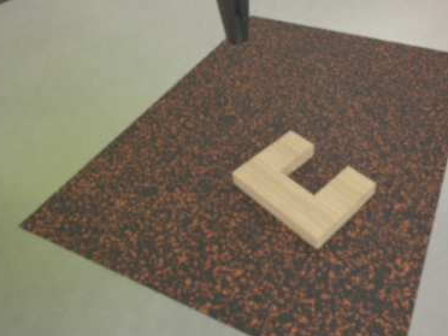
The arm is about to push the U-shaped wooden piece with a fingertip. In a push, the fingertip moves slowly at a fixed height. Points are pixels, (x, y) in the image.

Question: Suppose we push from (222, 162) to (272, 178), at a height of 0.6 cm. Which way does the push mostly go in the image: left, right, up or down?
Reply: right

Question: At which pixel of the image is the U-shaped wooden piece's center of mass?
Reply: (298, 186)

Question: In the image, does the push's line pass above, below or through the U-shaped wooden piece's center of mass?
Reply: Through it

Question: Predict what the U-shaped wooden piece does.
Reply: It slides along with almost no turn.
